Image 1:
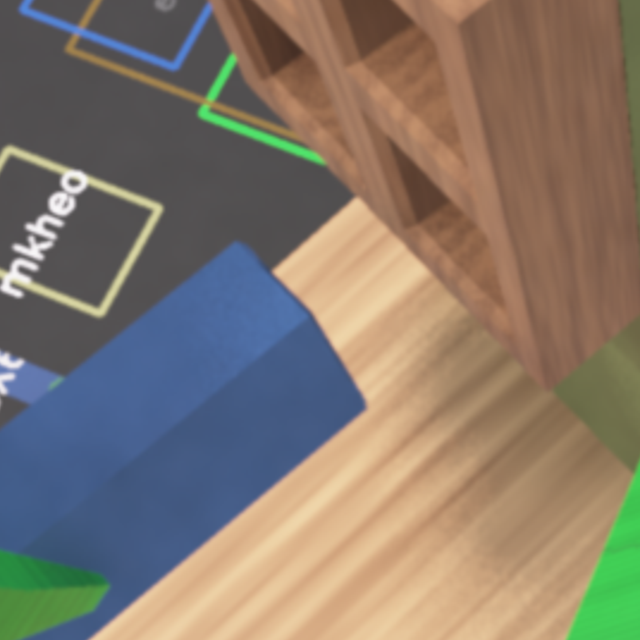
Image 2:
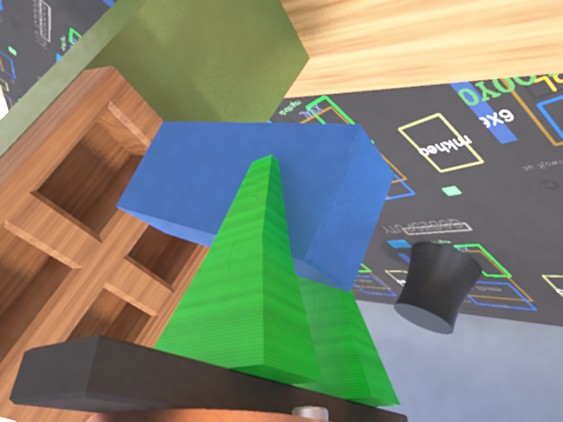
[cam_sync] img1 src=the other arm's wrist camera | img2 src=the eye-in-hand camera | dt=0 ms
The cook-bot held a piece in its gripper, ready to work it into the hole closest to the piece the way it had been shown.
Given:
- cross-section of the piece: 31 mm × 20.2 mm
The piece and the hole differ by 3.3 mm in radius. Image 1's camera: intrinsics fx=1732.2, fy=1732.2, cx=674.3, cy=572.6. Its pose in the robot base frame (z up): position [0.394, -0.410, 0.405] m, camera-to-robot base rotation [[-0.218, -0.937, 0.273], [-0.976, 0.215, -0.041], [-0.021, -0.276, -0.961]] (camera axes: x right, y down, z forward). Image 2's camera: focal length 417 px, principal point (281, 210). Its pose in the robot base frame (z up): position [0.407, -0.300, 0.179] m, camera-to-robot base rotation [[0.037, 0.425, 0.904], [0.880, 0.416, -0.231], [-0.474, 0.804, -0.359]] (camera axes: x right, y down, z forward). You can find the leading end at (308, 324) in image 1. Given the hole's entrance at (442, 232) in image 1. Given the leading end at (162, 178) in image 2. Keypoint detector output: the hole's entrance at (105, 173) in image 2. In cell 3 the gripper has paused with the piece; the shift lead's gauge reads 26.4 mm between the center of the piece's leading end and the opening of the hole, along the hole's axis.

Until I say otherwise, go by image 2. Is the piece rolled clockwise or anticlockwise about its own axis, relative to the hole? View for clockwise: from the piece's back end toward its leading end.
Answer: anticlockwise
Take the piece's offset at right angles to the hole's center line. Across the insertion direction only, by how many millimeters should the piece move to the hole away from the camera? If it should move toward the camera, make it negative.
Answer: -6.4 mm
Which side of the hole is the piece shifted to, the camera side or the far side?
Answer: The far side, 6.4 mm.
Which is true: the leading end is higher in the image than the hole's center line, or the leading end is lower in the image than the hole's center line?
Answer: higher
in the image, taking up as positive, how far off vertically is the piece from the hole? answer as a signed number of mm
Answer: +1.7 mm
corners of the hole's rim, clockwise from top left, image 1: (369, 120), (480, 233), (507, 333), (409, 231)
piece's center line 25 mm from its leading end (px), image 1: (190, 420)
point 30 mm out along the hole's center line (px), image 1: (302, 346)
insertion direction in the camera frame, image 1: [0.74, -0.65, 0.17]
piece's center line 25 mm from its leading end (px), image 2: (210, 186)
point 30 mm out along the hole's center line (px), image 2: (150, 181)
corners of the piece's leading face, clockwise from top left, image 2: (162, 125), (200, 155), (162, 228), (118, 204)
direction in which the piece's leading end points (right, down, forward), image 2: [-0.74, -0.15, 0.65]
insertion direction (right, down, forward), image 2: [-0.74, -0.15, 0.65]
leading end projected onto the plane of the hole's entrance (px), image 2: (123, 171)
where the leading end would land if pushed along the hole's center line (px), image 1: (428, 226)
